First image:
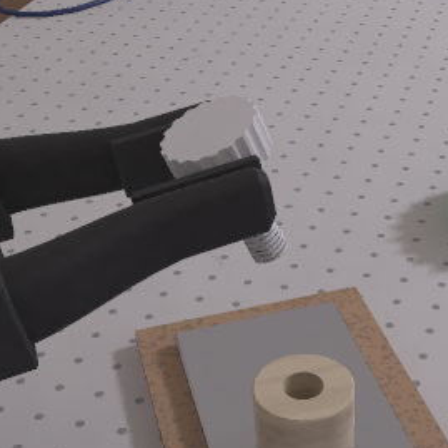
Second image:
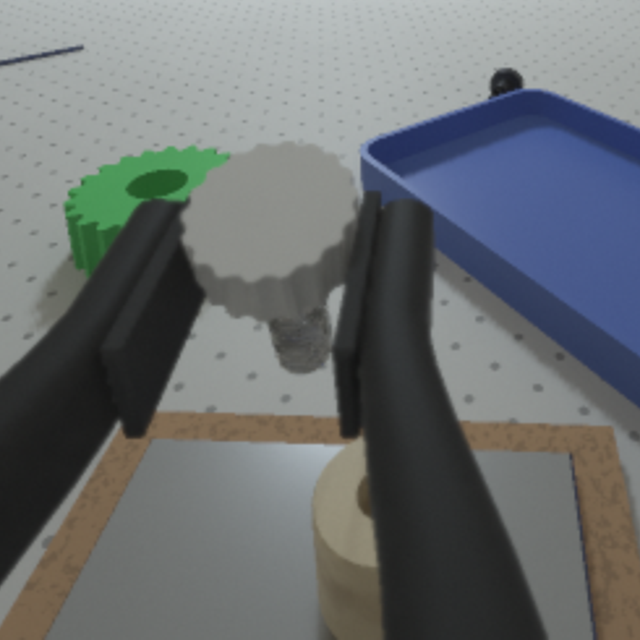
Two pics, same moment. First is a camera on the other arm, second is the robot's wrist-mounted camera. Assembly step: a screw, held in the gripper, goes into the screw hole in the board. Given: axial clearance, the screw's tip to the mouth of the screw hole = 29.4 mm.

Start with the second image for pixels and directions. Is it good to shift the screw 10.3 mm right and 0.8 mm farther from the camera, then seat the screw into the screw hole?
No. Tilt the screw's tail end 4° right and 19° farther from the camera, pivoting on its bottom. Then make that move, and push it straight in.

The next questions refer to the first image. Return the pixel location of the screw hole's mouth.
(303, 385)

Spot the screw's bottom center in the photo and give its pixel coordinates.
(270, 250)

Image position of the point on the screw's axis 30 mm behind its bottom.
(208, 129)

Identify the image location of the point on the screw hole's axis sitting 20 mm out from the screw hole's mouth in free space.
(300, 311)

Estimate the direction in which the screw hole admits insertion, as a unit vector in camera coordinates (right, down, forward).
[0.03, 0.75, 0.66]

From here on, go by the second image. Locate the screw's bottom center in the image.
(305, 347)

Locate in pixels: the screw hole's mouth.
(386, 492)

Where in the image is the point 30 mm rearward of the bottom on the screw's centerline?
(271, 206)

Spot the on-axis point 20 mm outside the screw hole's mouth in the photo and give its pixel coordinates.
(382, 386)

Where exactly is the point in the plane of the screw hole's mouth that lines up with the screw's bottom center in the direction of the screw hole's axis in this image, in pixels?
(317, 510)

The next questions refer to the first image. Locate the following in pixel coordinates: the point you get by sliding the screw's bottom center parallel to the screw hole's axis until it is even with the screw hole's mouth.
(277, 361)
